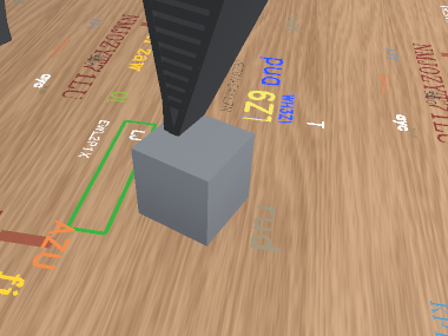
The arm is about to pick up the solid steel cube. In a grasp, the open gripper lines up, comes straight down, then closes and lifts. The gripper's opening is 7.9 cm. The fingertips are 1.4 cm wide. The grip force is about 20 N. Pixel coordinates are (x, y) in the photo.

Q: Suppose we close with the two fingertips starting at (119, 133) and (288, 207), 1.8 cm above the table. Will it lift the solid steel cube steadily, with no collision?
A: Yes
